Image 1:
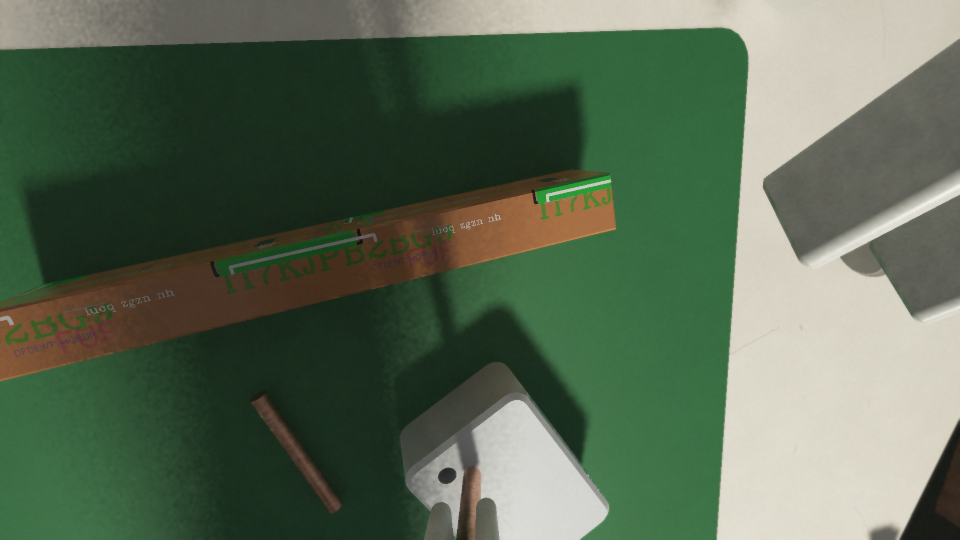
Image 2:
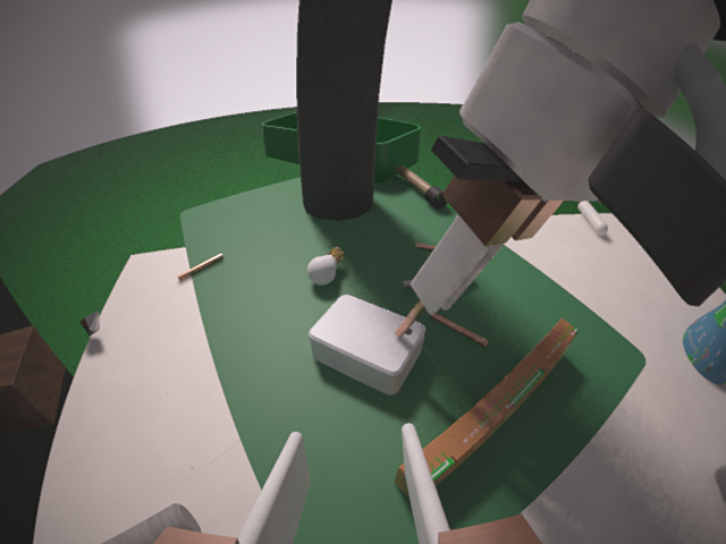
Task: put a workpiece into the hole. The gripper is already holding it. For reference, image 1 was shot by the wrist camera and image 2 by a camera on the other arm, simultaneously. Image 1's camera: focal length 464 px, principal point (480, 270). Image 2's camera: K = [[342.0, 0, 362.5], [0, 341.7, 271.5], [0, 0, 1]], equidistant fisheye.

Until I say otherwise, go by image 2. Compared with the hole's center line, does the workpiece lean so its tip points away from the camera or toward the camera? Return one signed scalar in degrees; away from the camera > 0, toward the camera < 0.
5
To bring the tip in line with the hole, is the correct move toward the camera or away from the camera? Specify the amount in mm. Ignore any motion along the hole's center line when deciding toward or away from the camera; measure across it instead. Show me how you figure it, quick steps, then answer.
Image 2: tip at (398, 333), hole at (408, 331)
Image 1: tip at (472, 475), hole at (447, 475)
Let g be the gap along the axis, d the offset away from image 2's camera, and s the offset to the right in image 2
s ≈ -5.4 mm
In image 2 it looks -2.1 mm out along the axis: 0.66 g + 0.75 d + 0.01 s = -2.1
In image 1 it looks 7.0 mm across the axis (right is positive): -0.73 d - 0.68 s = 7.0
Solving: g = 2.1 mm, d = -4.6 mm
Final answer: away, 4.6 mm
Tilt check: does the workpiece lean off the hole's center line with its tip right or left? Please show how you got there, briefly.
Tip at (398, 333)
30 mm back along its center line: (421, 305)
If it were straight, that would be at (402, 297)
The difference has a component of 19.9 px right
At about 1.89 px/mm, that's 19.9 / 1.89 = 10.5 mm
Its rear end leans asin(10.5 / 30) = 20° that way, so its tip points left
Final answer: left
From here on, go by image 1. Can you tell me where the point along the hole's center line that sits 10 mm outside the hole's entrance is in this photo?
(453, 499)
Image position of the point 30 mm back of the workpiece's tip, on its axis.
(468, 528)
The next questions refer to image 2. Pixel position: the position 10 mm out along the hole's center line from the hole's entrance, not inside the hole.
(409, 320)
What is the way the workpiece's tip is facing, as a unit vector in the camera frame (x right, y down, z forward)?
[-0.33, 0.63, 0.70]
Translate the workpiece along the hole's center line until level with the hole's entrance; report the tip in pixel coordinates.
(398, 336)
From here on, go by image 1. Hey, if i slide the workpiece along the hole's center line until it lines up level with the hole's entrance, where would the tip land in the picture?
(470, 470)
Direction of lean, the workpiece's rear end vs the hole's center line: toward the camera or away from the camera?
toward
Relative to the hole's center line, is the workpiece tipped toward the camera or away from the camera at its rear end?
toward
